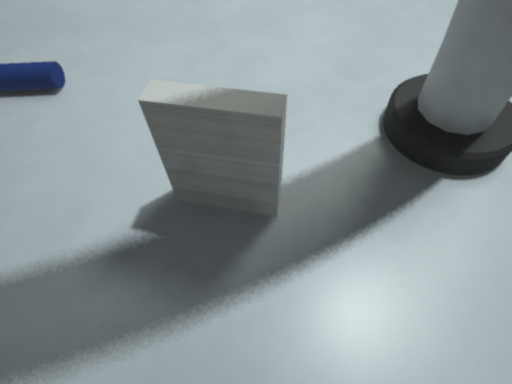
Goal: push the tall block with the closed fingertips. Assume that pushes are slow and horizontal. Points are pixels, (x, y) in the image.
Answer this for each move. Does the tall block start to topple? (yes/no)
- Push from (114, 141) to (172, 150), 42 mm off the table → no
